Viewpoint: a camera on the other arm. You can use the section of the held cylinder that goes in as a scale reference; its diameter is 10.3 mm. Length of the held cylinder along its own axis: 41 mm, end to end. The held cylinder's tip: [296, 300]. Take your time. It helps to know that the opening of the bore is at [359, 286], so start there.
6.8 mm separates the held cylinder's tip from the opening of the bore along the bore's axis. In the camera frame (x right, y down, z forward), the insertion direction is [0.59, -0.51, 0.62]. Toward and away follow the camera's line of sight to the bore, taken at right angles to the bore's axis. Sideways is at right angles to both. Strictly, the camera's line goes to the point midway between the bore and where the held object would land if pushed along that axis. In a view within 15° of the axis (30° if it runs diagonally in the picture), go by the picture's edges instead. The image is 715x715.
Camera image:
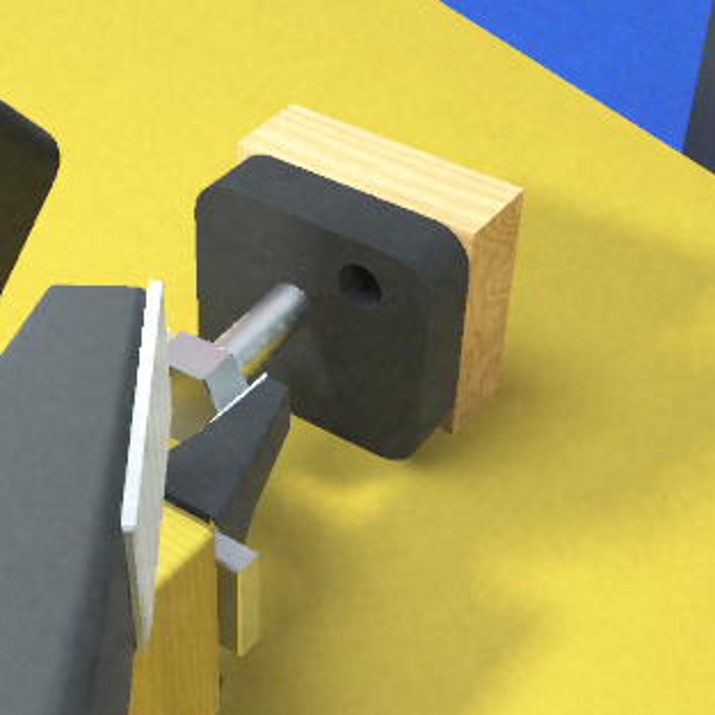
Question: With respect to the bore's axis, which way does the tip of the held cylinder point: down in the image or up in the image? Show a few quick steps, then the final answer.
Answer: Tip at [296, 300]
30 mm back along its center line: [212, 377]
If it were straight, that would be at [211, 372]
The difference has a component of 5.0 px down in the image
At about 4.92 px/mm, that's 5.0 / 4.92 = 1.0 mm
Its rear end leans asin(1.0 / 30) = 2° that way, so its tip points up in the image
So: up
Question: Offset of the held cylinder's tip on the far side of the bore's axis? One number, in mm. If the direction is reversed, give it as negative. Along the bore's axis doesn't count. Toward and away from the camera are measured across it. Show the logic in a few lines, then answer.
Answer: Tip at [296, 300], bore at [359, 286]
Gap along the axis ≈ 6.8 mm
Pushed straight in, it lands at [314, 284]
Its miss has a component of 32.9 px away from the camera
Scale that way ≈ 3.15 px/mm
Offset = 32.9 / 3.15 = 10.4 mm
So: 10.4
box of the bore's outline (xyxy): [338, 264, 381, 309]
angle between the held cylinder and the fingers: 2°
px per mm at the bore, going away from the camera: 3.2
